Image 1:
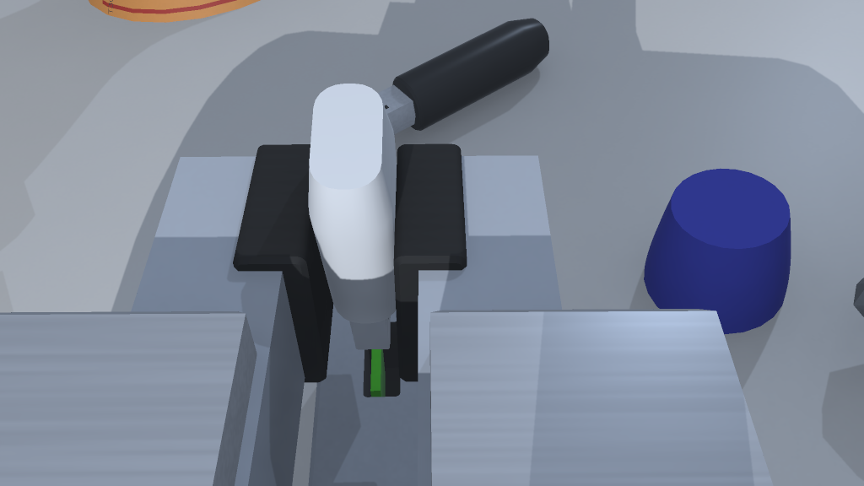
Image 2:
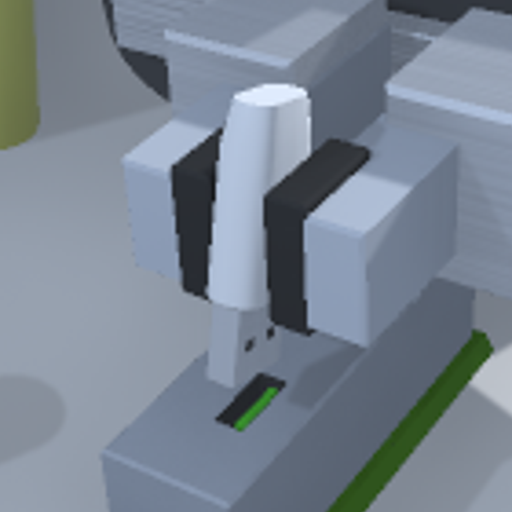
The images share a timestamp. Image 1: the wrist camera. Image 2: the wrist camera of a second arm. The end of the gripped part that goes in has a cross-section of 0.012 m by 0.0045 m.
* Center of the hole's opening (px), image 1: (382, 357)
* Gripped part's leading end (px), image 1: (374, 307)
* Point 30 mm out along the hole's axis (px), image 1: (368, 205)
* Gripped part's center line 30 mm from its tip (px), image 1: (355, 192)
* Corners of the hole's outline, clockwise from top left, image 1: (365, 322), (400, 321), (400, 396), (362, 397)
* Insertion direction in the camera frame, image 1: [0.01, 0.68, 0.74]
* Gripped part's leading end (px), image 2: (242, 370)
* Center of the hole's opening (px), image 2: (251, 401)
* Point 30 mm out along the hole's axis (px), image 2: (241, 229)
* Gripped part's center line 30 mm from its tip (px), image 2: (263, 167)
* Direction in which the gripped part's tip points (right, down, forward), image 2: [-0.06, 0.90, 0.43]
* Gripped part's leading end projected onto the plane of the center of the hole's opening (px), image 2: (245, 413)
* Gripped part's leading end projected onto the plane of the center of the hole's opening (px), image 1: (377, 342)

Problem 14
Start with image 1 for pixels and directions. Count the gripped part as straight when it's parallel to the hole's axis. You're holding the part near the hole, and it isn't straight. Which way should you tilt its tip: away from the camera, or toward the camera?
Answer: toward

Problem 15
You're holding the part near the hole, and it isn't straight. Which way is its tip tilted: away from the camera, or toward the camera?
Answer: away

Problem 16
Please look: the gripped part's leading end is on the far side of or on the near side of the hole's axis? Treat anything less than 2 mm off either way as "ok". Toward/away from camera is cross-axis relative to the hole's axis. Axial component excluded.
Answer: Far side

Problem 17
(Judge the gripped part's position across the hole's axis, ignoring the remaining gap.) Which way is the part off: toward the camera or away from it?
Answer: Away from the camera, 2.7 mm.
